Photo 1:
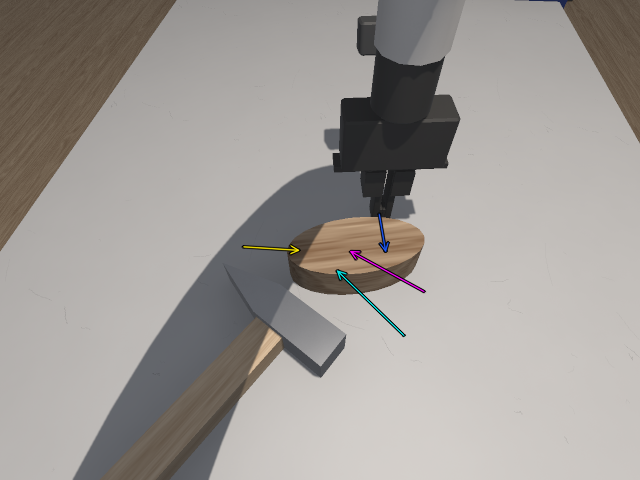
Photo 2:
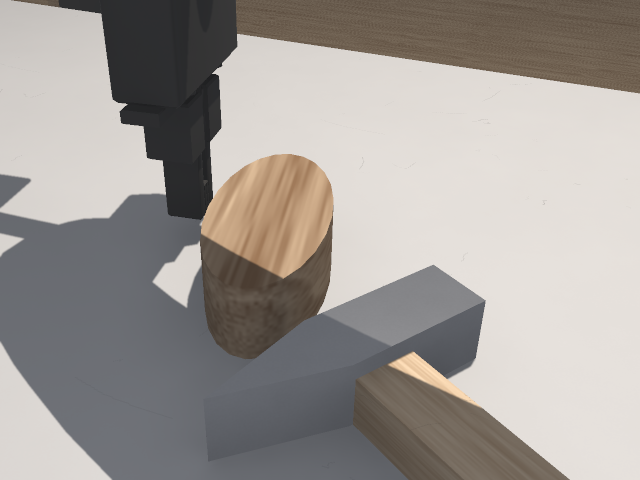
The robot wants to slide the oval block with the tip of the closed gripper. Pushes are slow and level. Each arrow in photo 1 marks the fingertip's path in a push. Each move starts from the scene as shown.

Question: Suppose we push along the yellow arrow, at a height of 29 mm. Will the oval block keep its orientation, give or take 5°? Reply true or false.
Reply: true

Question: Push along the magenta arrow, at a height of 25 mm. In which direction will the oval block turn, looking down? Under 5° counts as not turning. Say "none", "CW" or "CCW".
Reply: none
